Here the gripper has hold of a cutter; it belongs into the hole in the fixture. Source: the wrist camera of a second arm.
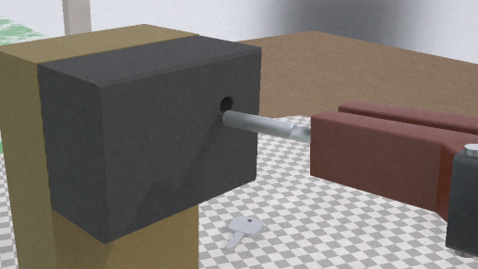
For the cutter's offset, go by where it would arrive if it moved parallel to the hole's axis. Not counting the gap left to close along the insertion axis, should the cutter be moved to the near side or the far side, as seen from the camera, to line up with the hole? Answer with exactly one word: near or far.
far
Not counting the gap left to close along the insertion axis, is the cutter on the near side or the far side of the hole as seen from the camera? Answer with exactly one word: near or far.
near
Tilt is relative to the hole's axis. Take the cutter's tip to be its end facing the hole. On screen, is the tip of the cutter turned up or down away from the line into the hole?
down
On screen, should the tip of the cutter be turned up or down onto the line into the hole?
up
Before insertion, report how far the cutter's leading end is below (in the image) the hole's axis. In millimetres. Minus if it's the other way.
4.3
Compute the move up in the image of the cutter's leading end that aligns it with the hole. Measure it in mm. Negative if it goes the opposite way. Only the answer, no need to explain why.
4.3
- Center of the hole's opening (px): (227, 105)
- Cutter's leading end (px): (226, 117)
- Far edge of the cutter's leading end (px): (230, 118)
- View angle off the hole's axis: 48.8 degrees
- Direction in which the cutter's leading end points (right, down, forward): [-0.68, -0.19, 0.71]
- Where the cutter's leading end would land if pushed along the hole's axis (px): (221, 116)
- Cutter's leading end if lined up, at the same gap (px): (232, 107)
